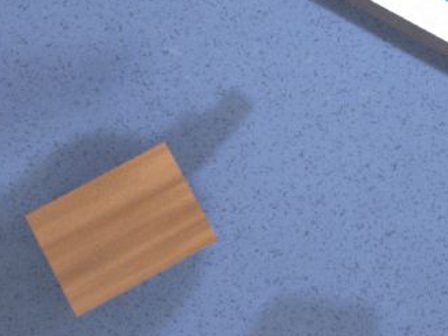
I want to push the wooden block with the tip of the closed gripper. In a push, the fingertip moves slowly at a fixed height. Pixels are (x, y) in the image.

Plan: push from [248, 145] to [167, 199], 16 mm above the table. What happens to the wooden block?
It slides along with almost no turn.
